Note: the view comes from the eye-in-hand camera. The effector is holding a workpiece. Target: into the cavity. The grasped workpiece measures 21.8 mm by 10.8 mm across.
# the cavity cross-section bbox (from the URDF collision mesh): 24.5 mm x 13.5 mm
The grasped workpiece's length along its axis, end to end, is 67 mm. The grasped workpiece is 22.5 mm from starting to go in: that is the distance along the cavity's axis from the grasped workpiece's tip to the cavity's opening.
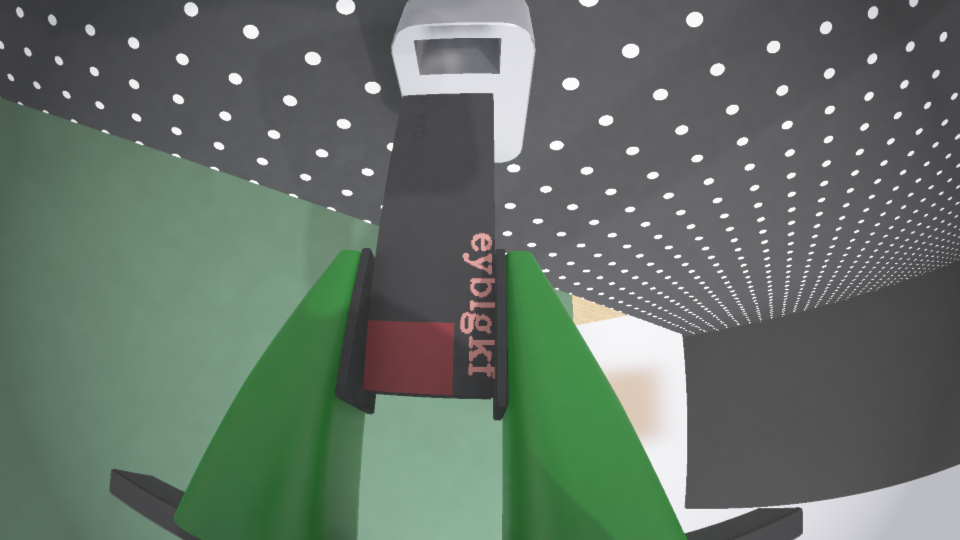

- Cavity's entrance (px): (458, 56)
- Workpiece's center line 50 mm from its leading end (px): (435, 304)
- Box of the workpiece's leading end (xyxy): [406, 93, 491, 121]
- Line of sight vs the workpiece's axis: 44 deg
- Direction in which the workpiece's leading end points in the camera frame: [0.01, -0.94, 0.34]
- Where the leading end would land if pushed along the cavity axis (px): (454, 56)

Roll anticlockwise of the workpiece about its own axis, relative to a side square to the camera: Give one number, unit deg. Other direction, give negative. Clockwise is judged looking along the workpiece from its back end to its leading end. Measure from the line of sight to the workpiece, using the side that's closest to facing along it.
8
